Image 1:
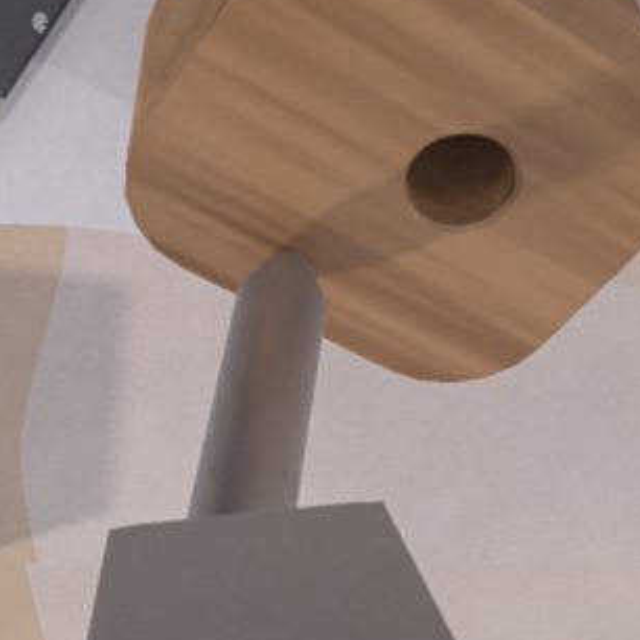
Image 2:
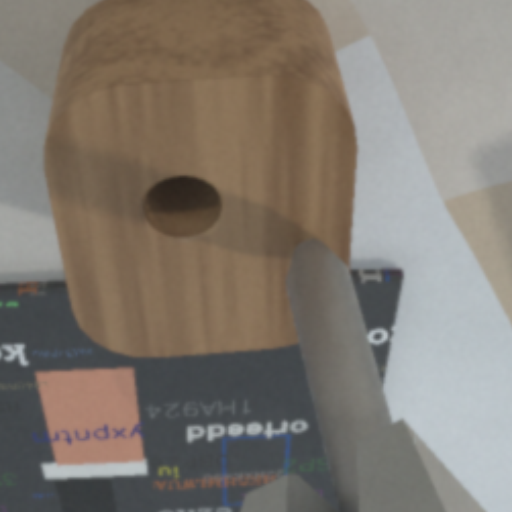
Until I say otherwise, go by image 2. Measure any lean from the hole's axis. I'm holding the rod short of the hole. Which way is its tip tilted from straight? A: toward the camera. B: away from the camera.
A

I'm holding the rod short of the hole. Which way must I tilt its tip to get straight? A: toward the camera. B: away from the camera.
B

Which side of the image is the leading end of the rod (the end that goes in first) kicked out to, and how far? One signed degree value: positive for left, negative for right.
4°

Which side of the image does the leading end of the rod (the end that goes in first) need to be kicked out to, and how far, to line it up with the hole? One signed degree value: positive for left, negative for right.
-4°

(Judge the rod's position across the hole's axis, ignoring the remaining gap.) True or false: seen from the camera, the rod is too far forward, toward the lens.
False

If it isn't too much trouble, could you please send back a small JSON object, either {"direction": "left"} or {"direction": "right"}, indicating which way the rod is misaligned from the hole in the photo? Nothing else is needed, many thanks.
{"direction": "right"}
